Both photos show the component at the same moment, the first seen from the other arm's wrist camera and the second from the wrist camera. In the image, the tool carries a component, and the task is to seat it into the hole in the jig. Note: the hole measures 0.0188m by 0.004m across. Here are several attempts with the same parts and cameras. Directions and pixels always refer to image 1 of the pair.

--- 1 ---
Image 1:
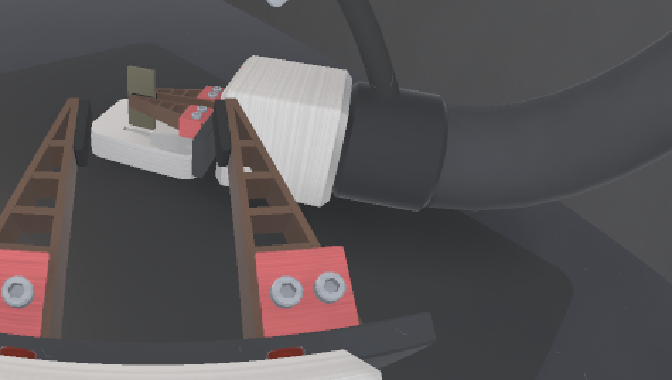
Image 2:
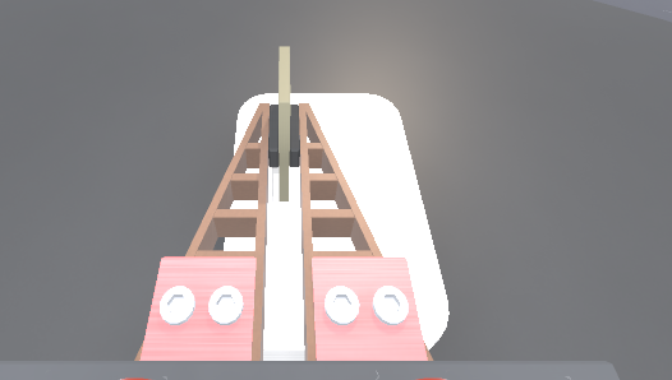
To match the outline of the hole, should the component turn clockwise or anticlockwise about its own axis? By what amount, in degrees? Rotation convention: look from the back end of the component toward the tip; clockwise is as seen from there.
0°

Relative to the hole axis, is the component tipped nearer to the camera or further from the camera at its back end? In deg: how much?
0°

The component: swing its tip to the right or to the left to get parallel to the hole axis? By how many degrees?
0°

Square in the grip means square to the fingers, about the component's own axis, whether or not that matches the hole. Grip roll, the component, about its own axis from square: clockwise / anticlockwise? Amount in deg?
0°

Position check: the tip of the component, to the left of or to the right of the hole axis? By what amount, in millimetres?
right, 3.0 mm

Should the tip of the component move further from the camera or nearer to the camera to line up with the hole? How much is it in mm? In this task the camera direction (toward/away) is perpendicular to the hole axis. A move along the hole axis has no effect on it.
nearer, 0.2 mm

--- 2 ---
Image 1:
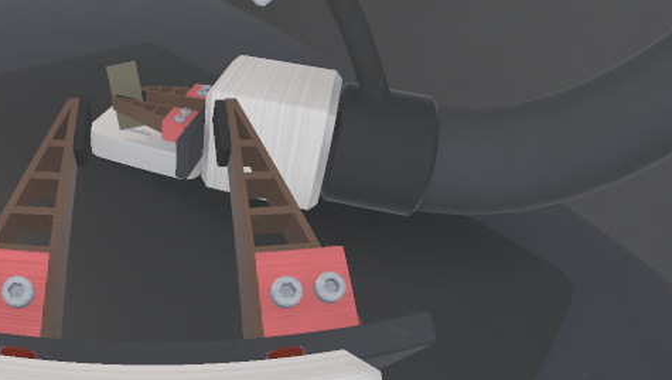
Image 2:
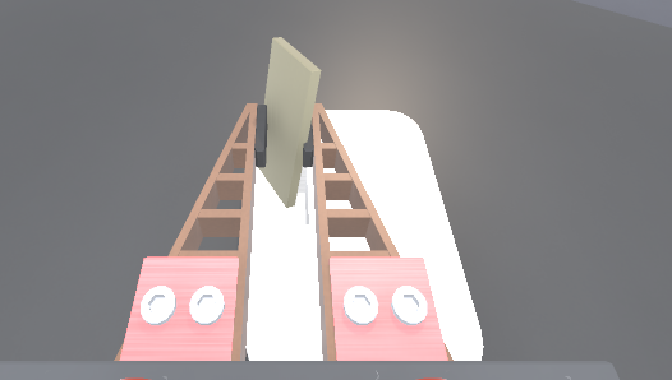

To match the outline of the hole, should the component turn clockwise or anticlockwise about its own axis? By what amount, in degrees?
clockwise, 28°

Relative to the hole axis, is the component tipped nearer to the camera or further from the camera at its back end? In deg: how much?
further, 14°

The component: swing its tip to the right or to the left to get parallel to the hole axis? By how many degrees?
left, 10°

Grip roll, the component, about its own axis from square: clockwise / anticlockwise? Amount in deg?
anticlockwise, 29°

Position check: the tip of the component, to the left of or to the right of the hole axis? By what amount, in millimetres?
left, 1.9 mm

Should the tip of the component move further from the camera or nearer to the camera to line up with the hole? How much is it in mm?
further, 7.2 mm

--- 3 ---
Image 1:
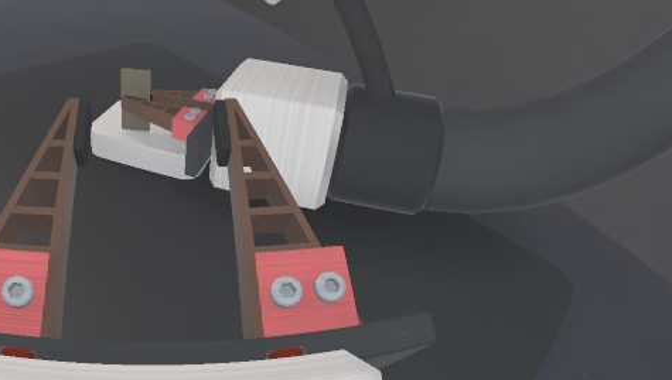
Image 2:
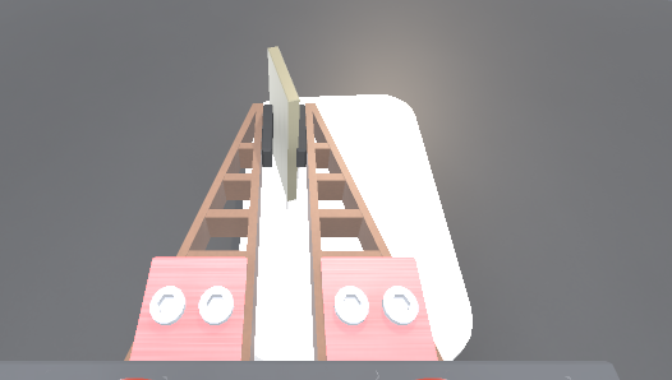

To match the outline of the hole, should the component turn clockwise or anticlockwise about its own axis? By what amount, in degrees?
clockwise, 15°

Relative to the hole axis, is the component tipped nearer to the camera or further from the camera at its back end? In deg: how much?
further, 3°

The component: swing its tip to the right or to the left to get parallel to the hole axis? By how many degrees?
right, 1°

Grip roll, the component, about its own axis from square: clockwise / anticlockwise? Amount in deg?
anticlockwise, 15°

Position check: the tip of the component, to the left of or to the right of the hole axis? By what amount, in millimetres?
left, 0.9 mm

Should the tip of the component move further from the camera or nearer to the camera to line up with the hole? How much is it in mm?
further, 2.3 mm

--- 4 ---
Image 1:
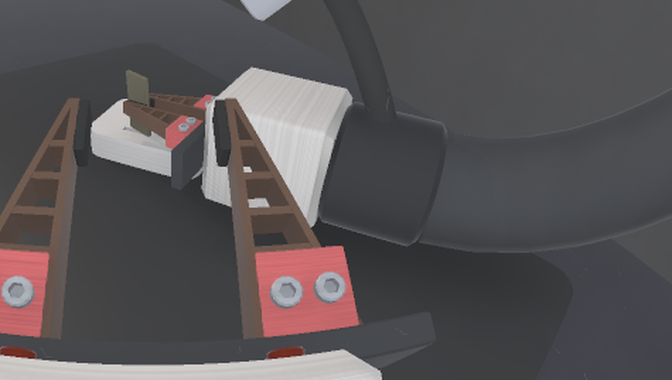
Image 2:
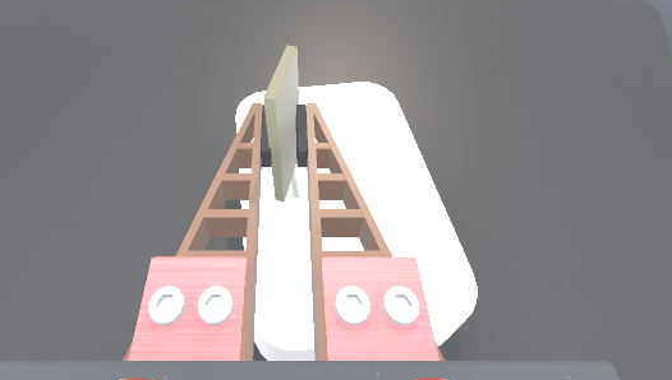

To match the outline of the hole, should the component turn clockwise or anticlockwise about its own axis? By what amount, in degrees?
anticlockwise, 24°

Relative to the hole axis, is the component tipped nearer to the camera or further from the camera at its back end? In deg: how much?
nearer, 1°

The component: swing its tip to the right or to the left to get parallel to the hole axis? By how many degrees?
left, 3°

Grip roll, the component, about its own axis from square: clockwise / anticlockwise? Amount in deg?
clockwise, 16°

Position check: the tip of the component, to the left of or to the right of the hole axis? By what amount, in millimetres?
right, 2.2 mm

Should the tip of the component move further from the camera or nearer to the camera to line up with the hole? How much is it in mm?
further, 1.1 mm

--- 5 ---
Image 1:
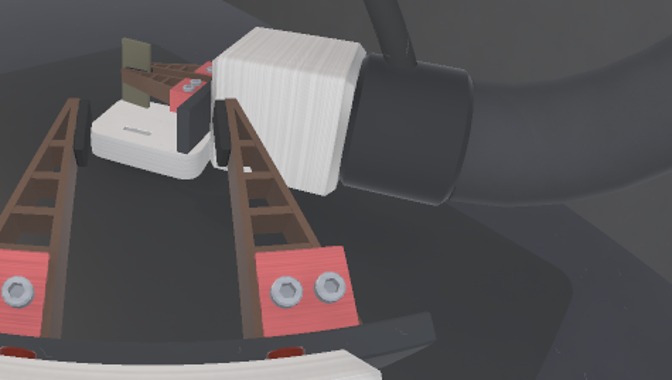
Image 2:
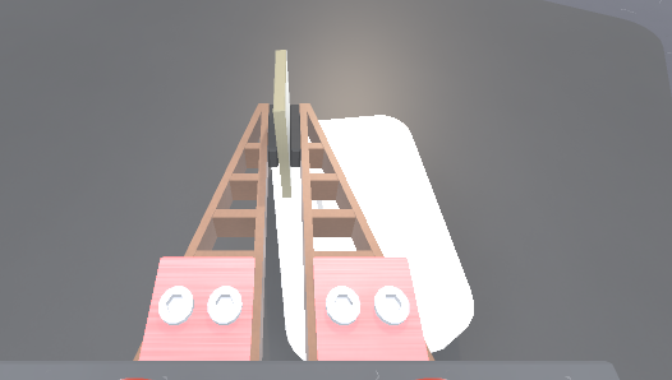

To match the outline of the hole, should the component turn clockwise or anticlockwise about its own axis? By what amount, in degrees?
anticlockwise, 7°

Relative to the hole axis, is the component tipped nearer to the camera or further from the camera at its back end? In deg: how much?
nearer, 3°

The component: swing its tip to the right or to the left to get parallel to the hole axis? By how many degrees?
right, 1°

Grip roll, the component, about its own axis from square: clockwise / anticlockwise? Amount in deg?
clockwise, 1°

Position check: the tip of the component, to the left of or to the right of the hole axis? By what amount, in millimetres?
left, 0.3 mm

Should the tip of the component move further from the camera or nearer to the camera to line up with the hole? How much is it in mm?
further, 10.5 mm
